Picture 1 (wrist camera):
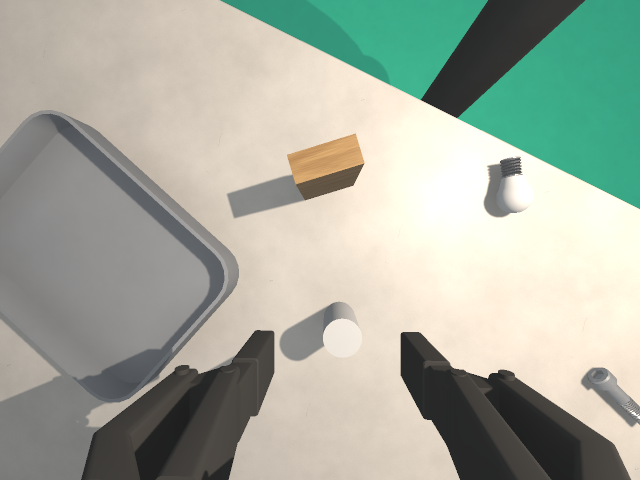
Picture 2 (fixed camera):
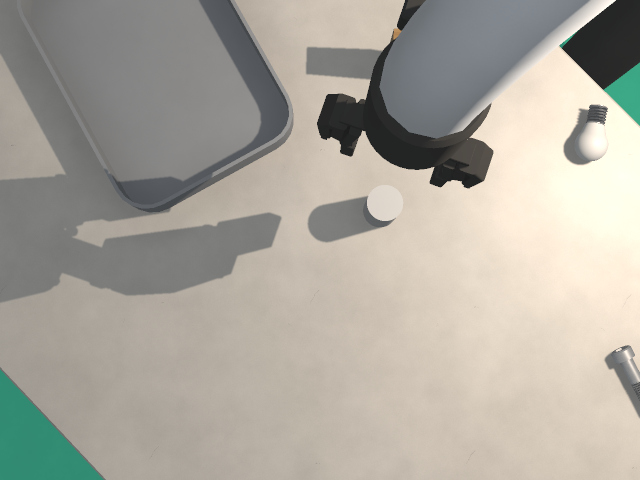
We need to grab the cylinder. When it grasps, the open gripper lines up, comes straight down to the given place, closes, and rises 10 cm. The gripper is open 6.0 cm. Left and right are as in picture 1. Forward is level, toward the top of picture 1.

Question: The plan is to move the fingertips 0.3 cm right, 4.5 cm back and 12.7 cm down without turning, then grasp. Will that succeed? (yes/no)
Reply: no
